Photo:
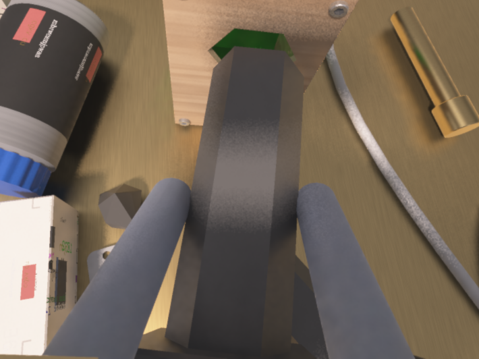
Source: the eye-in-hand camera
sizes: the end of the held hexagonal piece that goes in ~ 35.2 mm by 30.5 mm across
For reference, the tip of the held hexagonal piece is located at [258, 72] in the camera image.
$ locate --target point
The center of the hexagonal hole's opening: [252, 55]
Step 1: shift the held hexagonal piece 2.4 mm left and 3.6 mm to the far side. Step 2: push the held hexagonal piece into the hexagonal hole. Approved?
No. Tilt the held hexagonal piece's rear end 5° right, pivoting on its tip. Roll it 8° clockwise, as seen from its rear end. Then make that move, and guide it straight in.
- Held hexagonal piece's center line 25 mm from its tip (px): [251, 131]
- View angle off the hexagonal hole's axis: 55°
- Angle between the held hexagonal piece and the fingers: 51°
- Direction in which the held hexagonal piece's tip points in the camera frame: [0.10, -0.89, 0.44]
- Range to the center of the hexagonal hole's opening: 14.9 cm
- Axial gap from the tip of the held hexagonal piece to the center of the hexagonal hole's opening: 10.4 mm
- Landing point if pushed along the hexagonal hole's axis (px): [258, 50]
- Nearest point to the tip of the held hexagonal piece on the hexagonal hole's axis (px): [252, 77]
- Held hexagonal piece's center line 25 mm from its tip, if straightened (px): [257, 132]
